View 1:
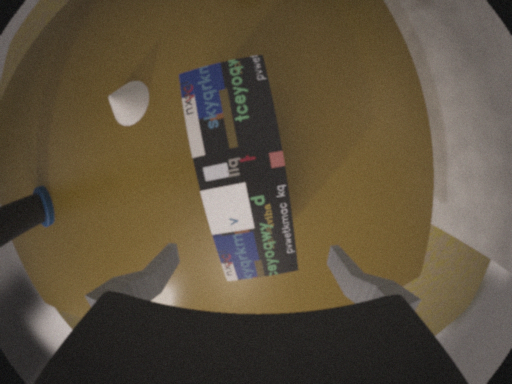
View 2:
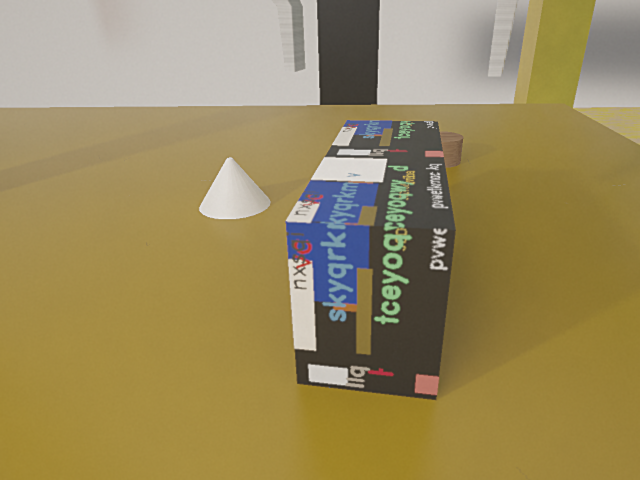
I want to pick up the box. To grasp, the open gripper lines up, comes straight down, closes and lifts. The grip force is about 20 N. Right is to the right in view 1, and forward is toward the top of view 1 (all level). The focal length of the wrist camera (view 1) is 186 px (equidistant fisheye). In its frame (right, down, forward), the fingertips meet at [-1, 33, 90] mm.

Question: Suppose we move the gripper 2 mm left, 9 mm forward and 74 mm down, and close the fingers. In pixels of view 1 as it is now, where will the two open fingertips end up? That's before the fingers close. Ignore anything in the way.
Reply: [206, 198] and [297, 200]

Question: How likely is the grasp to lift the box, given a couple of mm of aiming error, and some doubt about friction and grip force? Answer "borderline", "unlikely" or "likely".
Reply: likely

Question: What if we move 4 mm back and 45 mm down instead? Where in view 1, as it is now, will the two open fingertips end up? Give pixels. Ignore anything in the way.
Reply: [200, 226] and [306, 227]

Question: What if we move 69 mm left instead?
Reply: [93, 240] and [198, 256]

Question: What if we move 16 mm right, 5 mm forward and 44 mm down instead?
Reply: [220, 215] and [328, 216]
